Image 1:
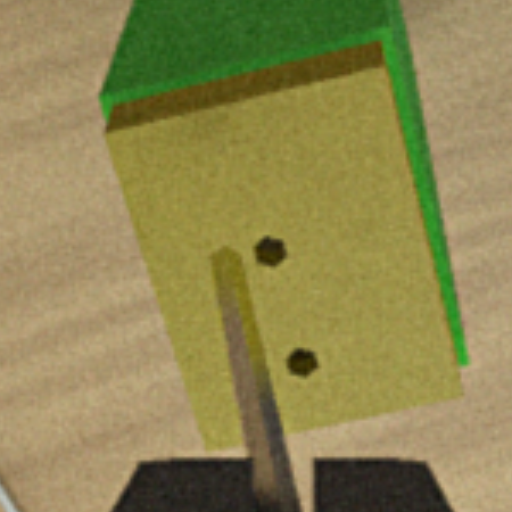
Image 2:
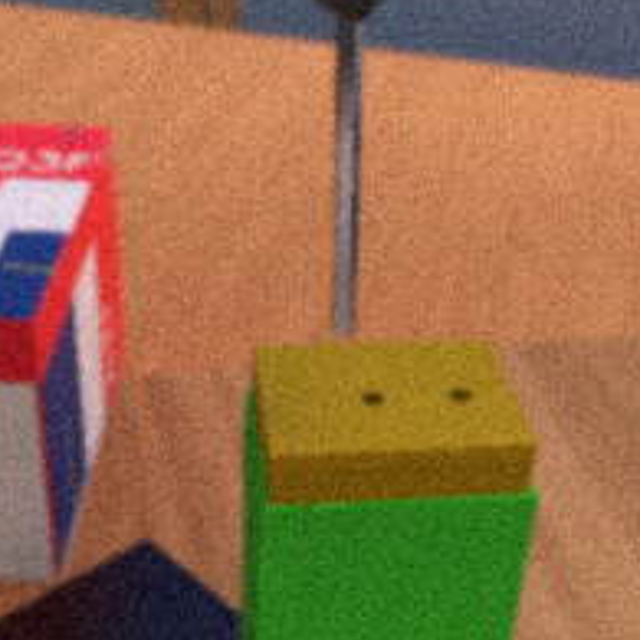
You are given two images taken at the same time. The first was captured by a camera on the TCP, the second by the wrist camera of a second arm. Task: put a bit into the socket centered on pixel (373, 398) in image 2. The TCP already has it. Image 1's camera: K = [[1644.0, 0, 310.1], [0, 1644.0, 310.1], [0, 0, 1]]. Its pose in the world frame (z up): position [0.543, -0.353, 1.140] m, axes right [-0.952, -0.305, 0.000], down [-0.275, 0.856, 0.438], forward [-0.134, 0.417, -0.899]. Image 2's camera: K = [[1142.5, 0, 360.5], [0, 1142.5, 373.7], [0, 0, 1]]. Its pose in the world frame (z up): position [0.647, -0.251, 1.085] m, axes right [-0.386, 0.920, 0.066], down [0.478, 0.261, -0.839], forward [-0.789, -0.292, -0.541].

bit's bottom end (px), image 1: [225, 261]
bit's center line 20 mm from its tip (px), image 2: [346, 177]
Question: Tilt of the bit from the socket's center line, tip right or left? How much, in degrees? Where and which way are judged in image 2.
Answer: 3° right
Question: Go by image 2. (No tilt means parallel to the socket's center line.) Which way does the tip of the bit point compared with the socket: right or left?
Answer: Right
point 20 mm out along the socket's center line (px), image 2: [384, 265]
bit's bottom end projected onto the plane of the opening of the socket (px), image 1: [231, 208]
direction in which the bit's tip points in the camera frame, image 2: [-0.03, 0.90, 0.43]
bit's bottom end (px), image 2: [343, 332]
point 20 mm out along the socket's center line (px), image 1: [264, 350]
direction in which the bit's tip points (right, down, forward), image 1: [-0.12, -0.39, 0.91]
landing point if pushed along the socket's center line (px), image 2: [338, 409]
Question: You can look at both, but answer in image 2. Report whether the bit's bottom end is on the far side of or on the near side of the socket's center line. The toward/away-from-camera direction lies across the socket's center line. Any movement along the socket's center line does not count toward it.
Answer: near side
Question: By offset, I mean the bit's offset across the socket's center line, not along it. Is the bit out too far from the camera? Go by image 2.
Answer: No
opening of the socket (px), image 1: [270, 251]
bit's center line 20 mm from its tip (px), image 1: [246, 359]
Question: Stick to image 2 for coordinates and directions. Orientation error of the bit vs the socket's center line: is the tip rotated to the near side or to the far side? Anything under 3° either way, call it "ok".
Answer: near side
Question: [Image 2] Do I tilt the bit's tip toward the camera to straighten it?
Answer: No.
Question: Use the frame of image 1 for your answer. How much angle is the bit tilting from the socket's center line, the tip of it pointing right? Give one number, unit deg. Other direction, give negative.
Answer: -7
